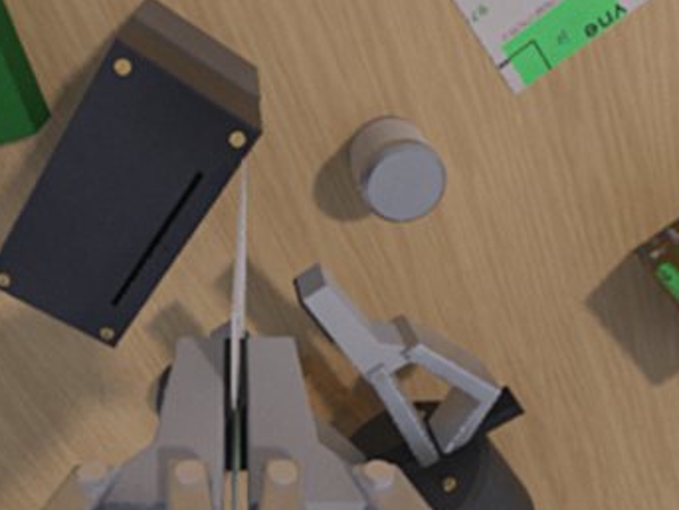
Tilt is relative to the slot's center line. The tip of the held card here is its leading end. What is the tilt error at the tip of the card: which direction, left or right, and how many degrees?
Right, 2°
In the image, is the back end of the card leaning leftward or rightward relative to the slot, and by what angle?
Leftward, 2°
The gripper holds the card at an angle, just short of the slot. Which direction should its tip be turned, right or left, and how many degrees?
Left, 2 degrees
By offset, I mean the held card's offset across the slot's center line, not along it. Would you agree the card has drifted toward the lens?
Yes
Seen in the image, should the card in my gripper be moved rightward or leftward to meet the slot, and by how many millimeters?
Leftward, 27.1 mm
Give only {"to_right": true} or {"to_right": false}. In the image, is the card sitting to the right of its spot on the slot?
{"to_right": true}
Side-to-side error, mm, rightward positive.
27.1 mm
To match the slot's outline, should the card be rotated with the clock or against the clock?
with
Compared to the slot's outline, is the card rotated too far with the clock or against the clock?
against
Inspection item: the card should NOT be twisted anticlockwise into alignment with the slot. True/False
True
